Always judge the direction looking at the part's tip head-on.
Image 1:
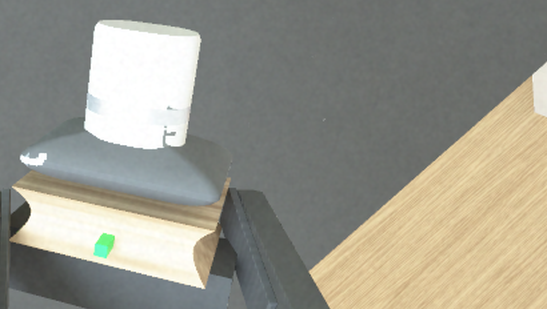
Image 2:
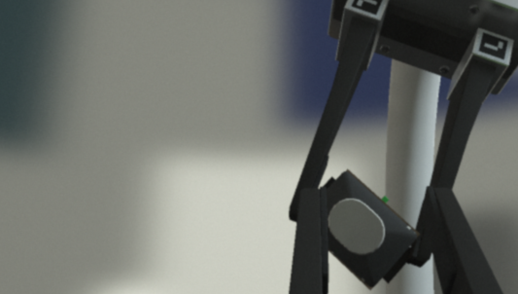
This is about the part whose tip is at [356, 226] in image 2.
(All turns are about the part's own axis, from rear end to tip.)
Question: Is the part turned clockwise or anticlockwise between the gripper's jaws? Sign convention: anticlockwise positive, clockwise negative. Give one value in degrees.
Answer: -23
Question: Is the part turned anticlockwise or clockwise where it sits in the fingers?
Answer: Clockwise
